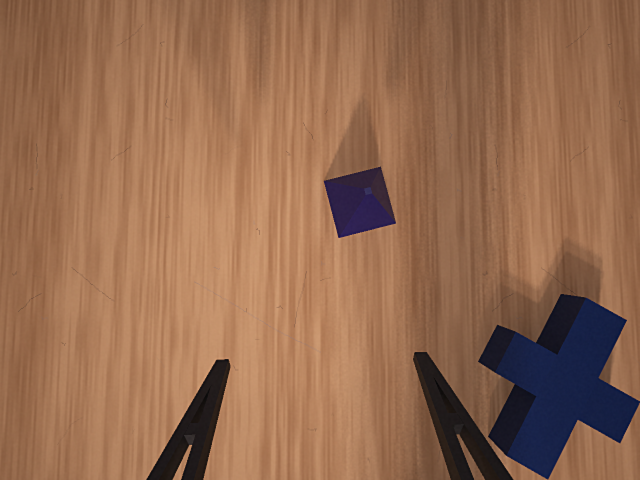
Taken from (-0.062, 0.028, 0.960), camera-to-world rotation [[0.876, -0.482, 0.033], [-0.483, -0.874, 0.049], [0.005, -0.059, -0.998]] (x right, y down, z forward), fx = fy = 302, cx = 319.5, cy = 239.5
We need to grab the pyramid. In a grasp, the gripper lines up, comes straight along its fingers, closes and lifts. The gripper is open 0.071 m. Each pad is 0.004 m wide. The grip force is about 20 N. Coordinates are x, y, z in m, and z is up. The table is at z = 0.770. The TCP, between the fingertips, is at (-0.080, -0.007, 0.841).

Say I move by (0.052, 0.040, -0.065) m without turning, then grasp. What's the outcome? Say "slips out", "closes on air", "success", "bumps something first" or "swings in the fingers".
slips out
